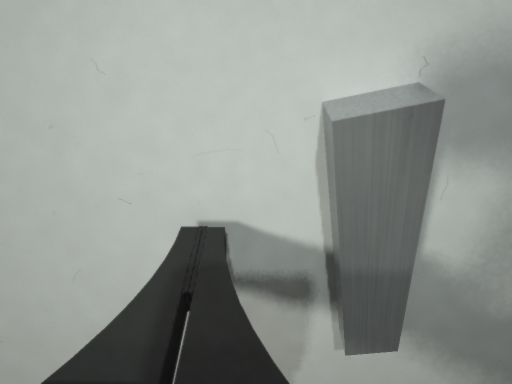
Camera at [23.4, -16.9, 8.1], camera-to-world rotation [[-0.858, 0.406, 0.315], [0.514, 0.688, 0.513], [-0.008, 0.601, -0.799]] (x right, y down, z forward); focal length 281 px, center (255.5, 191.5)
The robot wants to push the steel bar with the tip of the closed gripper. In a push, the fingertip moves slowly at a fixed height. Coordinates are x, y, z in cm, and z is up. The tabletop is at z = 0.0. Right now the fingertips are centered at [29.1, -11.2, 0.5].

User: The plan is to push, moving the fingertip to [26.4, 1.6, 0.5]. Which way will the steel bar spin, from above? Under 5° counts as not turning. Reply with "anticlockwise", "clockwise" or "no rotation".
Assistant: anticlockwise

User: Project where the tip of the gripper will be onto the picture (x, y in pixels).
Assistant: [375, 351]

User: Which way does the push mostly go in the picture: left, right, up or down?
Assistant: right

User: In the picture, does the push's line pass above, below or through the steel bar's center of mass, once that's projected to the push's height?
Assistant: Below it
